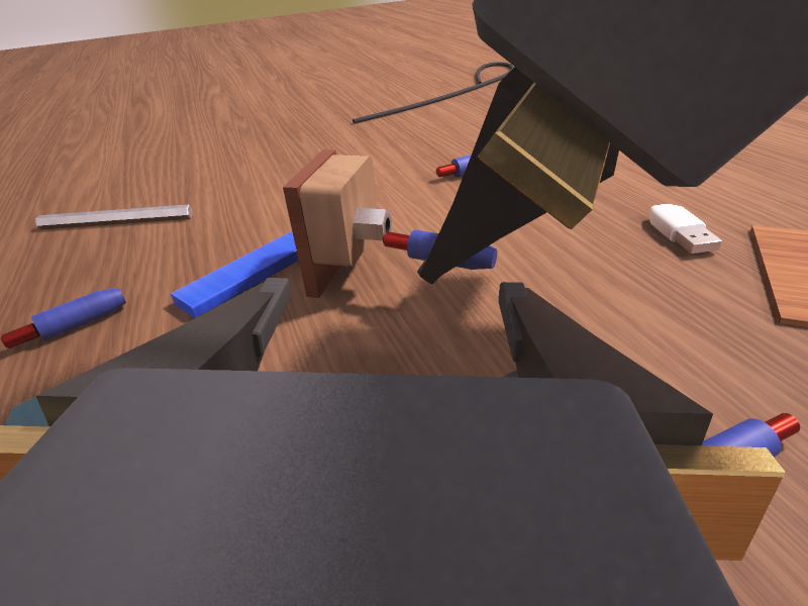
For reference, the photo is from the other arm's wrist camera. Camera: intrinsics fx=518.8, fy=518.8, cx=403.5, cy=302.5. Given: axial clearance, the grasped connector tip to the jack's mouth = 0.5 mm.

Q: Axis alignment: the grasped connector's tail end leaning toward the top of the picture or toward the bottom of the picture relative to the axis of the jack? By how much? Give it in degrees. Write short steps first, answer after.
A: Tip at (384, 238)
30 mm back along its center line: (464, 253)
If it were straight, that would be at (468, 244)
The difference has a component of 8.3 px toward the bottom of the picture
At about 2.96 px/mm, that's 8.3 / 2.96 = 2.8 mm
Its tail end leans asin(2.8 / 30) = 5° that way, so its tip points toward the top of the picture
Final answer: down, 5 degrees
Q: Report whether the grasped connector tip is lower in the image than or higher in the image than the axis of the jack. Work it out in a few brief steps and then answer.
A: Tip at (384, 238), jack at (387, 225)
Gap along the axis ≈ 0.5 mm
Pushed straight in, it lands at (383, 238)
Its miss has a component of 13.3 px toward the bottom of the picture
Scale that way ≈ 2.79 px/mm
Offset = 13.3 / 2.79 = 4.8 mm
Final answer: lower
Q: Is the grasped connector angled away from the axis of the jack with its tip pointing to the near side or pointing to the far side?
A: far side
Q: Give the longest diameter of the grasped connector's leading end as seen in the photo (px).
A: 11 px
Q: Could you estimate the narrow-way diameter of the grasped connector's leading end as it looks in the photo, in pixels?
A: 5 px
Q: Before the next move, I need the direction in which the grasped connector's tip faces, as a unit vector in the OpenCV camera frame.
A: [-0.91, -0.21, 0.37]
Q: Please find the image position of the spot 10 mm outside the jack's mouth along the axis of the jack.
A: (414, 227)
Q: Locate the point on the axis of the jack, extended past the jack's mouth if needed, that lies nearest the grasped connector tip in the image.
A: (388, 225)
